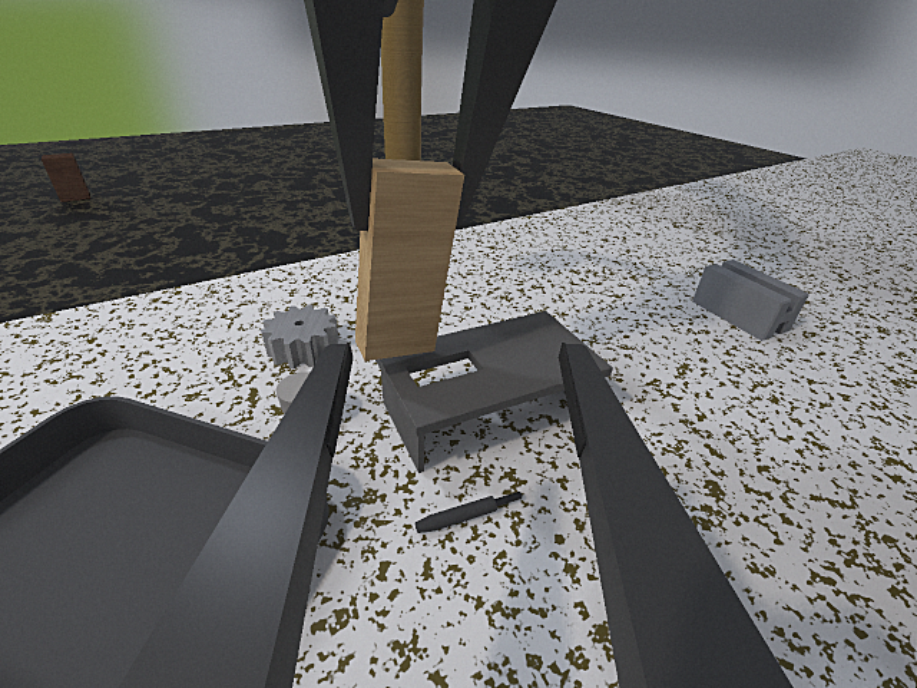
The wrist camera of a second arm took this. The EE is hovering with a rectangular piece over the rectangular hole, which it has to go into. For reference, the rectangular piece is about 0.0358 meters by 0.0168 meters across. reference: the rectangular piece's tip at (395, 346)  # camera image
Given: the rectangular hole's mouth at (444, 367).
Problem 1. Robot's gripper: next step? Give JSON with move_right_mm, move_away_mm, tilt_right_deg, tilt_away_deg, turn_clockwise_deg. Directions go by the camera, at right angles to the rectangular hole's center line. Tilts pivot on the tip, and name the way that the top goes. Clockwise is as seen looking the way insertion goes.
{"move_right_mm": 24.8, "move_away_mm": -2.5, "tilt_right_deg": -7, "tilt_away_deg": 0, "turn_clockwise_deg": 0}

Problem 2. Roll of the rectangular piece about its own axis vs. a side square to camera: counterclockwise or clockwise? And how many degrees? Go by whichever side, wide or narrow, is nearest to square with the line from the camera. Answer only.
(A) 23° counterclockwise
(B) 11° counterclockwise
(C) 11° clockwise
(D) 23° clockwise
A
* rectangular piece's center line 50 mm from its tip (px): (405, 253)
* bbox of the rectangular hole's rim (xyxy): [405, 350, 483, 387]
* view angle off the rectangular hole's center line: 52°
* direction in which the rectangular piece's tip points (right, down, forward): [-0.16, 0.81, 0.57]
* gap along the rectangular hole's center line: 12.2 mm
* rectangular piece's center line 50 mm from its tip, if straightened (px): (390, 252)
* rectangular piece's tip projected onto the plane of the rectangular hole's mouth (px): (396, 365)
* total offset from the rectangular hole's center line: 24.9 mm
